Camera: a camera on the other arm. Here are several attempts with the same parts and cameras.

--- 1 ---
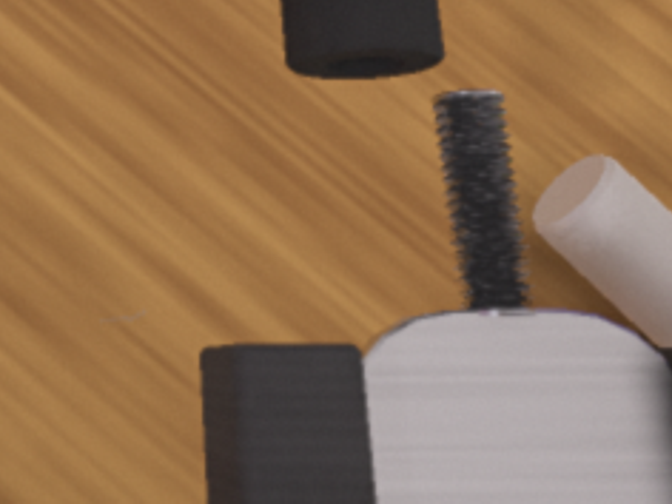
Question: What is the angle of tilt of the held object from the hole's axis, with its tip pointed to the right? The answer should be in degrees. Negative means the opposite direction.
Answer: -1
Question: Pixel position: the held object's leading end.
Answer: [466, 95]
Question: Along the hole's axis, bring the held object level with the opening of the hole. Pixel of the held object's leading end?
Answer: [461, 59]

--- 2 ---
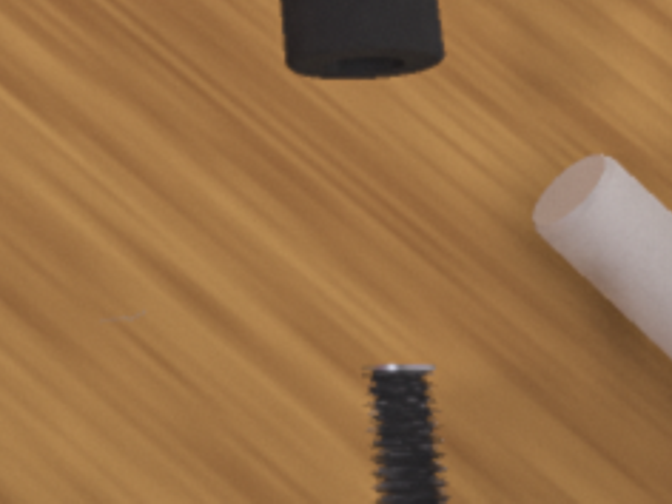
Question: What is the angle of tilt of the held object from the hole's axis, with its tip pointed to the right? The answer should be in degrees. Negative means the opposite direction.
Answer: 0
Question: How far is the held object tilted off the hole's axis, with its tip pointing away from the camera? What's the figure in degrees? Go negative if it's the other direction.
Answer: 0
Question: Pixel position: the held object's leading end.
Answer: [397, 364]
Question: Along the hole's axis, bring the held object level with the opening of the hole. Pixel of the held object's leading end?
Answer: [364, 65]

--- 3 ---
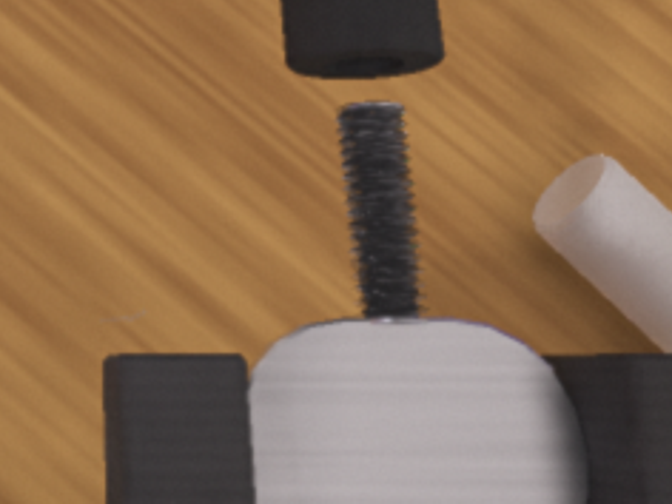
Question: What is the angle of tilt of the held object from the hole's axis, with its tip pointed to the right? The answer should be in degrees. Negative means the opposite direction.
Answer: 0
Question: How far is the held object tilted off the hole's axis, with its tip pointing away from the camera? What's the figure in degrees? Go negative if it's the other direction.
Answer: 0
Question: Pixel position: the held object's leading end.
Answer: [369, 107]
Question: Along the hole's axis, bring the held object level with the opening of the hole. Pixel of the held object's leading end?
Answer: [364, 65]

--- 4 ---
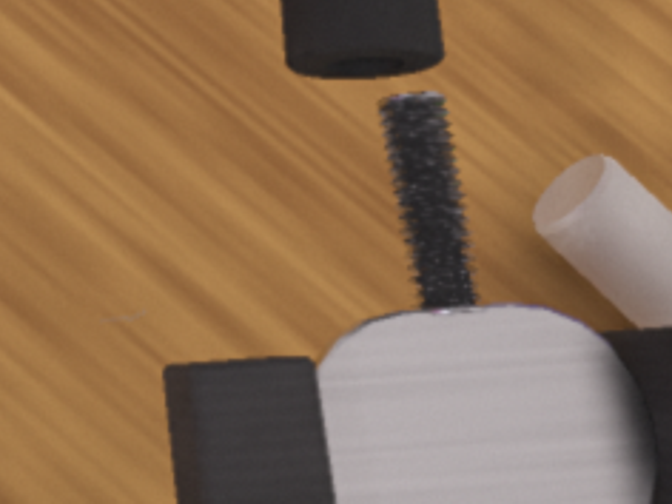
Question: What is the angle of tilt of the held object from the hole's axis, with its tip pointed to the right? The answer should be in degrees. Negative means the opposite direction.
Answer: -4
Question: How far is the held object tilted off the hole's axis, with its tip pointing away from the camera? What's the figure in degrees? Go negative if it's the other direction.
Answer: -1
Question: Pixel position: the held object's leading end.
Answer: [410, 98]
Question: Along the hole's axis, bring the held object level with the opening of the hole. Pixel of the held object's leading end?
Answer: [406, 65]

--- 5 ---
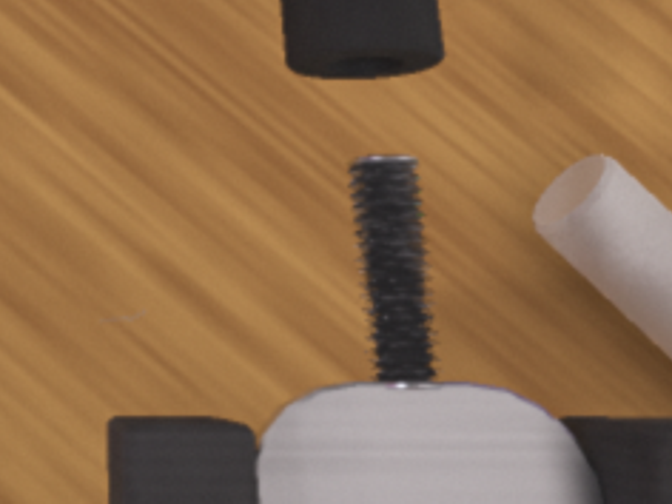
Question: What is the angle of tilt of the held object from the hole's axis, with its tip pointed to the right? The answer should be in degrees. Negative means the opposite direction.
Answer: 0
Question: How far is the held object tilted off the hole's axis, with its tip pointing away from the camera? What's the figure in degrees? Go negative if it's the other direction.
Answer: 0
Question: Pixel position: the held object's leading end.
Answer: [381, 159]
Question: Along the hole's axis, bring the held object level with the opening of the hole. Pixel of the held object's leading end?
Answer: [370, 60]

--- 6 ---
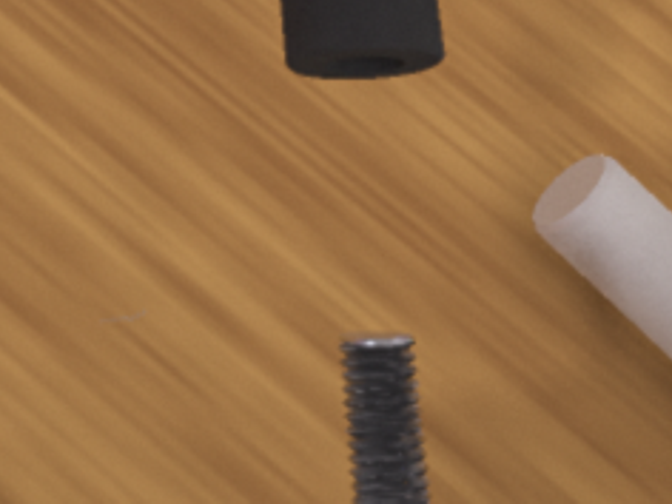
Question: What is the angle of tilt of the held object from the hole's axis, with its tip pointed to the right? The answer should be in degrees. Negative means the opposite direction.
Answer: 0
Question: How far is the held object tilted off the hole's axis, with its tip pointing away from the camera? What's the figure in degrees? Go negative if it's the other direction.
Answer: -7
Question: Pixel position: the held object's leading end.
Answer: [375, 334]
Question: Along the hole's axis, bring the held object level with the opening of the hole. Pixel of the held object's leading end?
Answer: [346, 57]

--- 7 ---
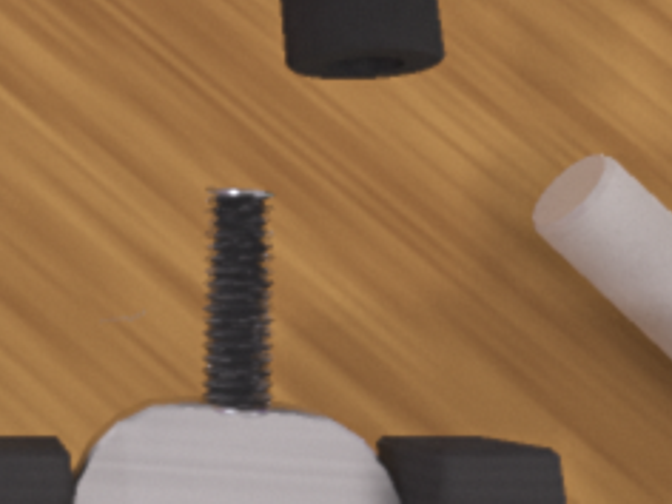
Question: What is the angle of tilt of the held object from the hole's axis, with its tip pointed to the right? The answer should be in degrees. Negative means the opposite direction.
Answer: +5
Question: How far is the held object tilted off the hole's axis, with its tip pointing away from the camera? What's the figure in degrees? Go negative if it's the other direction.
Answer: -7
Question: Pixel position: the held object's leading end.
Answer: [239, 189]
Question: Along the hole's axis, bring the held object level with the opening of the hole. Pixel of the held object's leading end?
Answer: [231, 70]

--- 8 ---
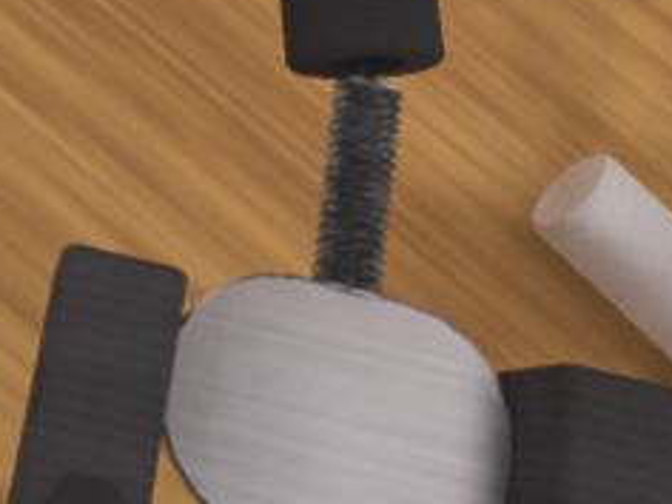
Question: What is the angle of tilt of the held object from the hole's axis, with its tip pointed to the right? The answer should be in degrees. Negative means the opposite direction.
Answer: +12
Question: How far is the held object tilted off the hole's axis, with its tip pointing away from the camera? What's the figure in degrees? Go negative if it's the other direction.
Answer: +6
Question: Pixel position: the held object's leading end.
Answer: [368, 87]
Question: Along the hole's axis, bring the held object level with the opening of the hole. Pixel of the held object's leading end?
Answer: [365, 64]
